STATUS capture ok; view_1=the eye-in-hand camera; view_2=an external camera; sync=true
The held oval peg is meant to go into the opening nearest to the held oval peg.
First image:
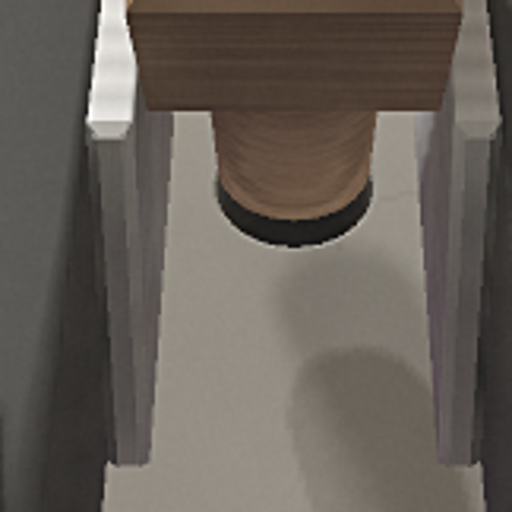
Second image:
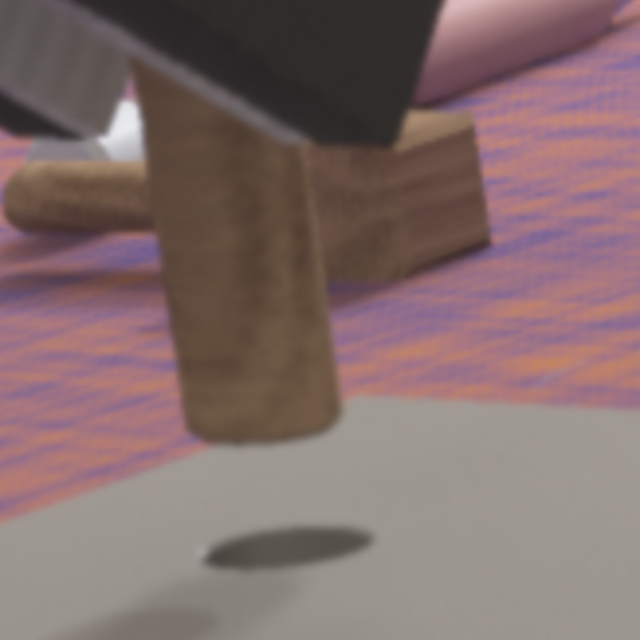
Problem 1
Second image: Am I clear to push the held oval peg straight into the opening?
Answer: Yes. It's lined up and straight, so guide it straight in.
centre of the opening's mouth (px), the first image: (294, 187)
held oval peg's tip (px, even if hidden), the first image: (293, 166)
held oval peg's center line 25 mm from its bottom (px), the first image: (293, 33)
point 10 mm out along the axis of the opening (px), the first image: (293, 144)
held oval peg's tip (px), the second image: (266, 431)
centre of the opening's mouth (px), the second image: (286, 547)
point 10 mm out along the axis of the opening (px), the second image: (253, 338)
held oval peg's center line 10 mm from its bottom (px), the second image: (234, 221)
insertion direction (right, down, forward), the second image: [0.13, 0.98, 0.12]
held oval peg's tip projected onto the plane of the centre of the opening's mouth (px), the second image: (284, 548)
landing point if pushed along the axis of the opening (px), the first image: (294, 189)
